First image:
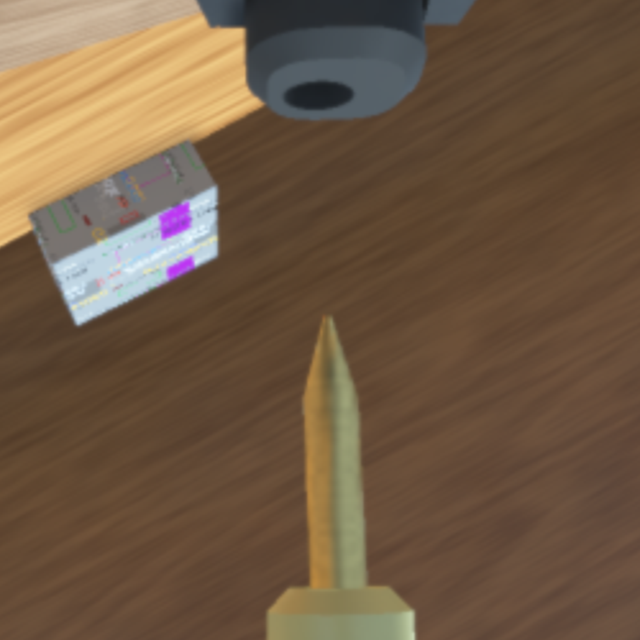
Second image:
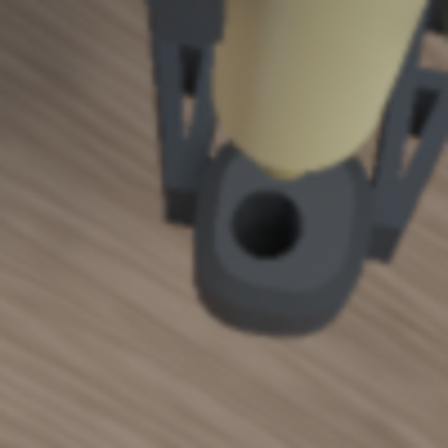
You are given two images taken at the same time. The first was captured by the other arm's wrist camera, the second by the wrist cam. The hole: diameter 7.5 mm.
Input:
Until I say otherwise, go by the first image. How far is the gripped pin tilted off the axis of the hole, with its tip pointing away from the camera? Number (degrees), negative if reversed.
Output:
0
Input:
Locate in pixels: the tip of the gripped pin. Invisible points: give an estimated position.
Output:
[327, 317]
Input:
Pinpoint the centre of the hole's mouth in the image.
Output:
[318, 96]
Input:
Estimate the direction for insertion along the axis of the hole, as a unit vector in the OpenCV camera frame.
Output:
[-0.01, -0.96, 0.29]
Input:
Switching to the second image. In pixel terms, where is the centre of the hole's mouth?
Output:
[266, 224]
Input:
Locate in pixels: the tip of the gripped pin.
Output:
[279, 171]
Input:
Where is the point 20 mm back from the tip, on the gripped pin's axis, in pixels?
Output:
[292, 112]
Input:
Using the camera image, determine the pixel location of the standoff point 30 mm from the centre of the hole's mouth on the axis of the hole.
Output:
[283, 153]
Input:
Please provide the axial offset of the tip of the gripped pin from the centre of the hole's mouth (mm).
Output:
24
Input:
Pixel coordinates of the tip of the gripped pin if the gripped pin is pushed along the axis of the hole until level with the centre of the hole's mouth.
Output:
[266, 224]
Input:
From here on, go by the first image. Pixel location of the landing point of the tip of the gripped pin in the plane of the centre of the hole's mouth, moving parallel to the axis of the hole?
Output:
[318, 96]
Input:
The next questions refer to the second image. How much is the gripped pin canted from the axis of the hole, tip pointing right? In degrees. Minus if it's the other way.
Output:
0
